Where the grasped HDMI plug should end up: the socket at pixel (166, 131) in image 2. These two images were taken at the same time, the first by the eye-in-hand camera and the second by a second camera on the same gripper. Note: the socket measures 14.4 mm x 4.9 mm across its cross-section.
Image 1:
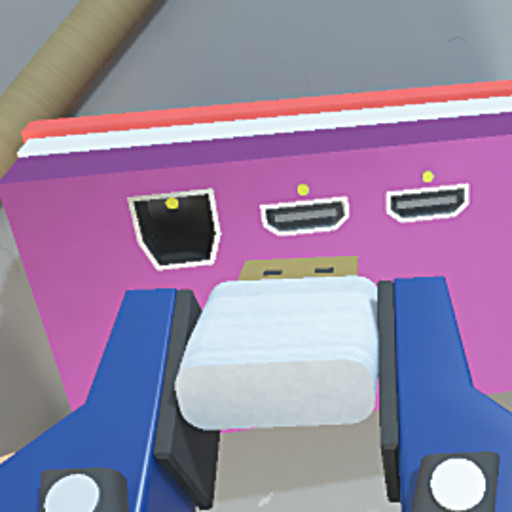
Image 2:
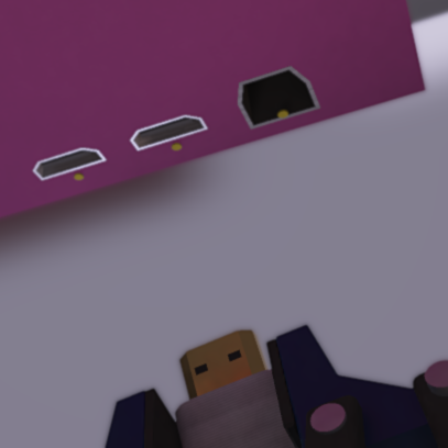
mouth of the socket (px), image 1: [306, 217]
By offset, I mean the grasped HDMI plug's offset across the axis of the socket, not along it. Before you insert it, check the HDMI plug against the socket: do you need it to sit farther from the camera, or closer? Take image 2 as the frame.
Closer
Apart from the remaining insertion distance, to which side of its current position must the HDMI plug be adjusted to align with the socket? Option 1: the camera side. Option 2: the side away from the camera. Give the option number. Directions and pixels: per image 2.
1
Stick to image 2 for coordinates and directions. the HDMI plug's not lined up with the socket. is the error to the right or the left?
to the right
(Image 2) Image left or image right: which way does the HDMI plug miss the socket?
Image right
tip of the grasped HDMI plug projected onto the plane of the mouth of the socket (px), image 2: [195, 151]
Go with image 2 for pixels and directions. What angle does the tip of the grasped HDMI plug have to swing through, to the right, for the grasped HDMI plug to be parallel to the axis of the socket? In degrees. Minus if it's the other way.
10
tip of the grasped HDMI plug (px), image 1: [304, 273]
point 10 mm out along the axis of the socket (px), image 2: [169, 171]
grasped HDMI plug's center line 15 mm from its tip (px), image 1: [290, 332]
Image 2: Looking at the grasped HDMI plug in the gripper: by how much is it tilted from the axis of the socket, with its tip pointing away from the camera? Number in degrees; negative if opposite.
3
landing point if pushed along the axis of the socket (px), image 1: [284, 170]
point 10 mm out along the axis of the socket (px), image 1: [310, 238]
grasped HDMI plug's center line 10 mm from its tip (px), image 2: [231, 398]
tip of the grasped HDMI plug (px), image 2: [215, 344]
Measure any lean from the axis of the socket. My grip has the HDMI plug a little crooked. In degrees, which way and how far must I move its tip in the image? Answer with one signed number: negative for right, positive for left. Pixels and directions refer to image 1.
10°
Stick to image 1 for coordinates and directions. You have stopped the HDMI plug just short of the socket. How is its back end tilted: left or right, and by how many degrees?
Left, 10°
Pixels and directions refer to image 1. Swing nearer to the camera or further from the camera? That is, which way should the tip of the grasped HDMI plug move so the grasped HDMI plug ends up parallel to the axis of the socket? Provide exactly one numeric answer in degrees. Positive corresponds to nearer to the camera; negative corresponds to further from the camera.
2
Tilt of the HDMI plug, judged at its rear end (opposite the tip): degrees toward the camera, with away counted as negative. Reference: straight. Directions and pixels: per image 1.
2°
